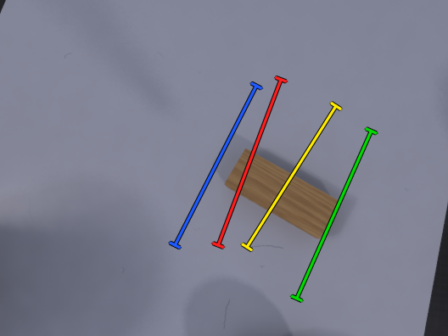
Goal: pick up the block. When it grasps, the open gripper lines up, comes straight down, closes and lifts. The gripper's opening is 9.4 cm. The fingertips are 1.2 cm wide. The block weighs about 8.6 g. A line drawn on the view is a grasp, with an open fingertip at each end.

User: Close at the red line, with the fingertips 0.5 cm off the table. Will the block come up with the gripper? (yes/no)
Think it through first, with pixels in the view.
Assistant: Open fingertips: [218, 245] and [280, 79]
Way in: clear.
The fingers overlap it by 0.8 cm from their tips.
Width at the pads: 2.3 cm
Once gripped, the pads press on it about 10° from head-on.
Weight: about 8.6 g
Center of mass: [281, 193], 2.2 cm horizontally from the middle of where it's gripped
The pads can hold that.
Answer: yes
